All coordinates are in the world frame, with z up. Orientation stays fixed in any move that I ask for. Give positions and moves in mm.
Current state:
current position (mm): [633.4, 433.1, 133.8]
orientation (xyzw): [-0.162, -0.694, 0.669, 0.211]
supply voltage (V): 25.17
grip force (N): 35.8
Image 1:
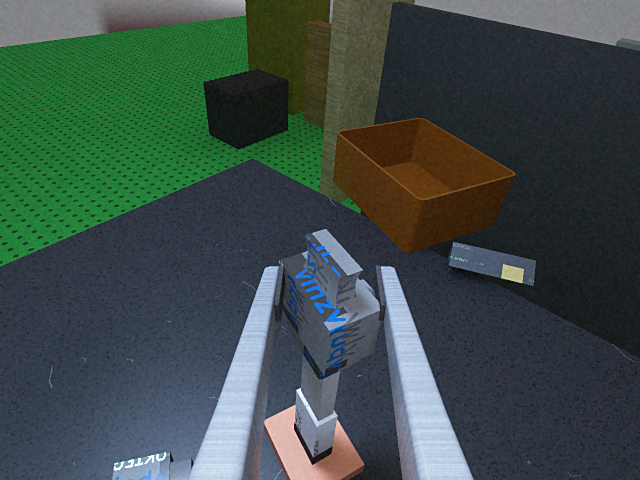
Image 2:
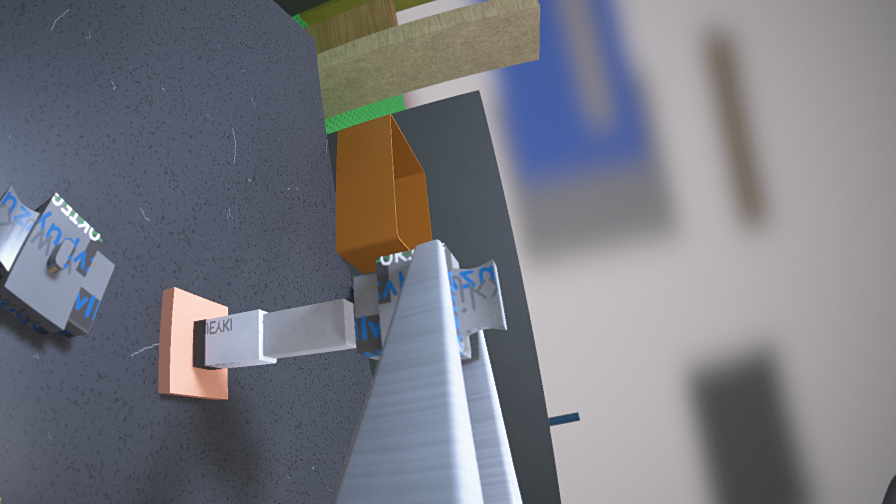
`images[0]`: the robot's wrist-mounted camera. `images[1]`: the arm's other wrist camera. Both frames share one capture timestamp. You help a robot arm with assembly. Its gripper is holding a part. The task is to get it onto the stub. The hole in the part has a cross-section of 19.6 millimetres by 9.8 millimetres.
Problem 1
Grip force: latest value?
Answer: 35.8 N
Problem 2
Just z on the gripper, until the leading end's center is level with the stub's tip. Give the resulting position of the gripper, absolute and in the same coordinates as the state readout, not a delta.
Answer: [633.4, 433.1, 126.7]
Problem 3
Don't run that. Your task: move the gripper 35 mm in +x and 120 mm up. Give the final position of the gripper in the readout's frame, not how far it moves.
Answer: [668.4, 433.1, 253.8]
